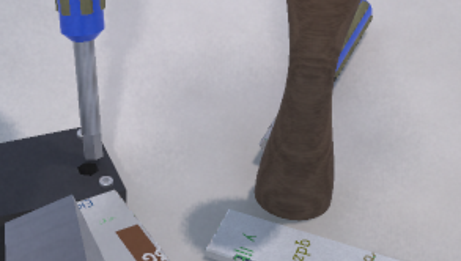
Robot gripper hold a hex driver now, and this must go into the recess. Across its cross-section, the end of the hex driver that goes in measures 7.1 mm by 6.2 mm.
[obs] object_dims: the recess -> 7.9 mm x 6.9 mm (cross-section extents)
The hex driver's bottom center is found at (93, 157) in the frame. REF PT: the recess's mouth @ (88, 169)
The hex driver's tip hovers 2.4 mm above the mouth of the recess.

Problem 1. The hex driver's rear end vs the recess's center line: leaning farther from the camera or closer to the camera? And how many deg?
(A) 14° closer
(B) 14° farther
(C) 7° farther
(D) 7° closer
B
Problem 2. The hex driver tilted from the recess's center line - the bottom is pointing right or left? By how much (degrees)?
2° right
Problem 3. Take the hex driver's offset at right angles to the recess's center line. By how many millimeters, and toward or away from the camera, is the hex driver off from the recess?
4 mm away from the camera.
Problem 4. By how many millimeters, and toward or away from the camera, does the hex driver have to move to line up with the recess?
4 mm toward the camera.
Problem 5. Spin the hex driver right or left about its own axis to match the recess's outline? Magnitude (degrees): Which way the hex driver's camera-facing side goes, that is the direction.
Unclear from this view: somewhere between 10° left and 19° right. I'd look again from closer, or from another side.
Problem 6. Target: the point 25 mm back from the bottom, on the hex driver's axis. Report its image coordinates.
(87, 91)
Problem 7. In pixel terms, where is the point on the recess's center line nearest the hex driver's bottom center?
(87, 163)
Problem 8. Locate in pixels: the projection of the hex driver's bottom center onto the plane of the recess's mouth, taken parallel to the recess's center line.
(93, 162)
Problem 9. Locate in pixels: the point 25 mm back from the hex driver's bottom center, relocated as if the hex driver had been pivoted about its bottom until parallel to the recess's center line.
(91, 99)
